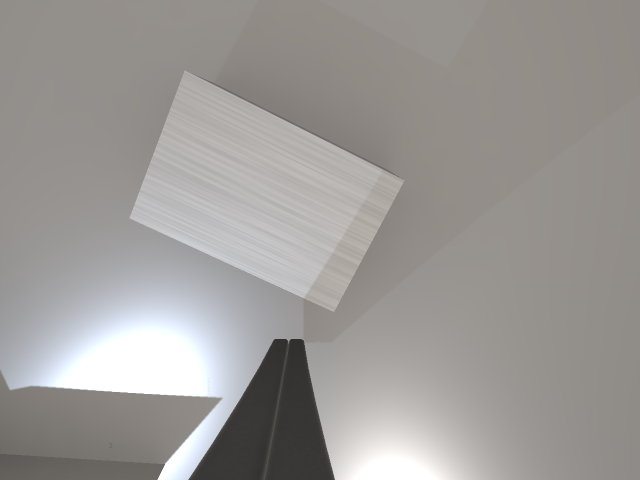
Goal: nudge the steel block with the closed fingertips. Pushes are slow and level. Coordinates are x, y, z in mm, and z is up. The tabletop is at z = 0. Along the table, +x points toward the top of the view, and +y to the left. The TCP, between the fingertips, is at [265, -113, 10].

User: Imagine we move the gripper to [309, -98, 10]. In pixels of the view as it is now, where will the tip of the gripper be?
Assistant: [226, 207]

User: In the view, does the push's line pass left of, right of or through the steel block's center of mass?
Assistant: Left of it

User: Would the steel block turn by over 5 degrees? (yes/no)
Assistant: yes

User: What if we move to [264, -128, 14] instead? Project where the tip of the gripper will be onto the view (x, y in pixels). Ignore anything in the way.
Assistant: [343, 375]

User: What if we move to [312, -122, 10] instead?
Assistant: [322, 195]
